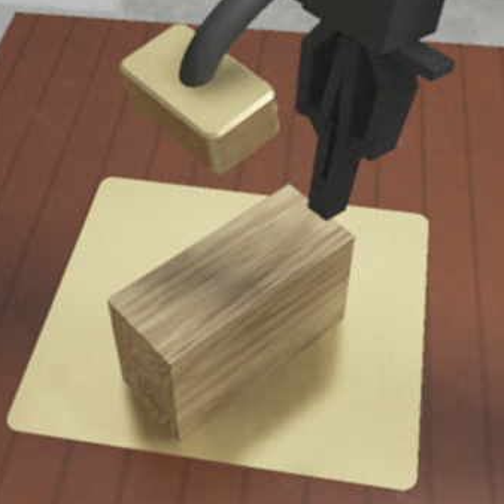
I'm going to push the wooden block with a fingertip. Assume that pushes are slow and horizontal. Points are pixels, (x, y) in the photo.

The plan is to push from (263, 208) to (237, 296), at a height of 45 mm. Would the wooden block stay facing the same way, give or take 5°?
No
